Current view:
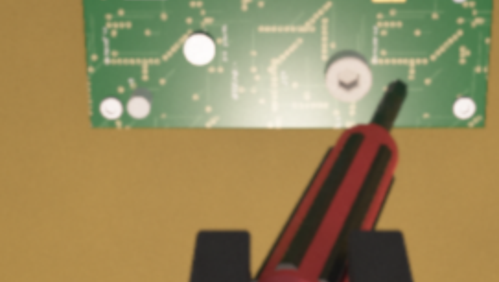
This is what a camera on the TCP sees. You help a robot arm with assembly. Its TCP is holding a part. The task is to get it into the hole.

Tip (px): (398, 88)
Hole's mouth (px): (348, 80)
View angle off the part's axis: 19°
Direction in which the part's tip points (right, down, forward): [0.23, -0.36, 0.90]
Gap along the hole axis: 9.9 mm
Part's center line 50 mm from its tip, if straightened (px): (424, 173)
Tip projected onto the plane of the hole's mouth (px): (394, 75)
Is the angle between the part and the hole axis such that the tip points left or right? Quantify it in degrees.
Right, 13°
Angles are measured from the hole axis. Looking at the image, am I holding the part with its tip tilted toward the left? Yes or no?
No
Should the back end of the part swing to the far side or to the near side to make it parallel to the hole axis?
Far side
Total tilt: 13°
